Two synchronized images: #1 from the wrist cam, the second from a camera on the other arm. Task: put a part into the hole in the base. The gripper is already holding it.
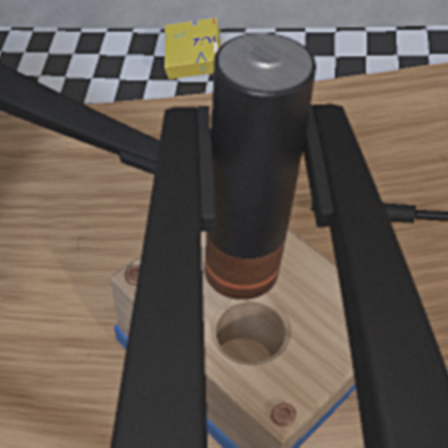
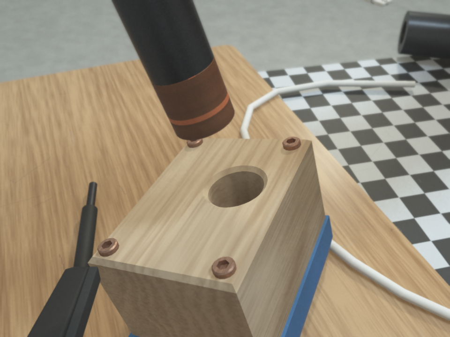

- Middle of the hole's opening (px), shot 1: (251, 329)
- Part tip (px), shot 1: (241, 270)
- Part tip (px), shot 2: (205, 122)
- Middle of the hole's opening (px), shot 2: (234, 185)
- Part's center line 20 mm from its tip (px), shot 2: (178, 60)
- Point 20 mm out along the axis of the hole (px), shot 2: (218, 135)
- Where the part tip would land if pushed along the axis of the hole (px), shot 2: (229, 197)
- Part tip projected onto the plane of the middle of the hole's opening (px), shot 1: (233, 317)
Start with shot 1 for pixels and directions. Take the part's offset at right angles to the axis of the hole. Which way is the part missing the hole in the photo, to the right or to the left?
It's missing it to the left.
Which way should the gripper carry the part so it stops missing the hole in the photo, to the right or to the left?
It should carry it to the right.
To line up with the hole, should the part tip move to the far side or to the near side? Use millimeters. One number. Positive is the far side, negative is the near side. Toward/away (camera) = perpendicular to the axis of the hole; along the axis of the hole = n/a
-2.7
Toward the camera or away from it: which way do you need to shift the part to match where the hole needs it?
Toward
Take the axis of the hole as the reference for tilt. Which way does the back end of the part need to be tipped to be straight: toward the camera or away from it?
The back end needs to be tipped toward the camera.
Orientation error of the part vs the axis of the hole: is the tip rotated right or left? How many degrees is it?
Right, 1°
